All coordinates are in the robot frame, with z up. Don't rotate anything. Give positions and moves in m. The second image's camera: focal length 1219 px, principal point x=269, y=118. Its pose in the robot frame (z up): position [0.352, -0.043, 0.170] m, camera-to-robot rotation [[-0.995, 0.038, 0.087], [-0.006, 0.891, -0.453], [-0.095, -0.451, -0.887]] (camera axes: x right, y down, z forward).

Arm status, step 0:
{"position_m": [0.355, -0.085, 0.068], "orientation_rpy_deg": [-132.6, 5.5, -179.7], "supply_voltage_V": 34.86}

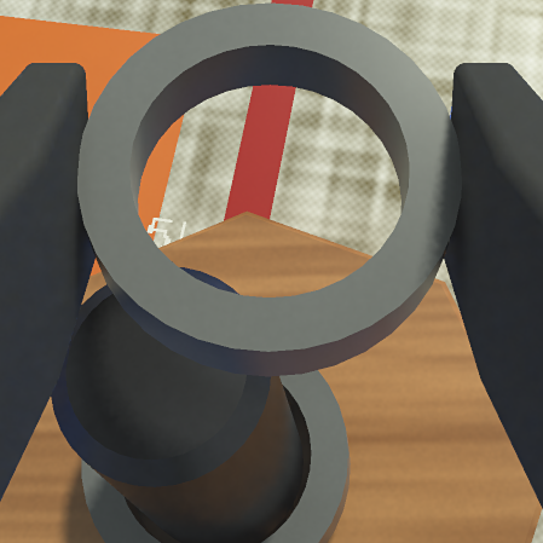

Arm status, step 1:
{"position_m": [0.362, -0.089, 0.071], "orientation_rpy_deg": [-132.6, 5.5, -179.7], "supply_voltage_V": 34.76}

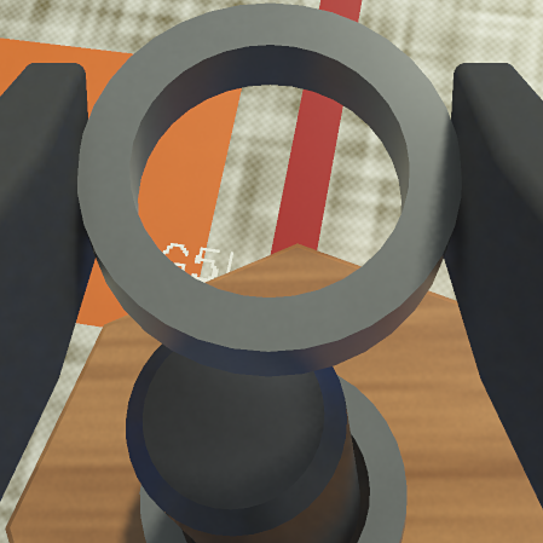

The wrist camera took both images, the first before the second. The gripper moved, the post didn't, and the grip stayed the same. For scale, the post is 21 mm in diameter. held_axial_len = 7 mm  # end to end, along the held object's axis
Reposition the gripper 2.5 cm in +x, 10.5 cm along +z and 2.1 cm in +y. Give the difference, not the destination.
[0.025, 0.021, 0.105]
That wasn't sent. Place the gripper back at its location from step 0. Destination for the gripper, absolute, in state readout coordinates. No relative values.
[0.355, -0.085, 0.068]
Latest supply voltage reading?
34.76 V
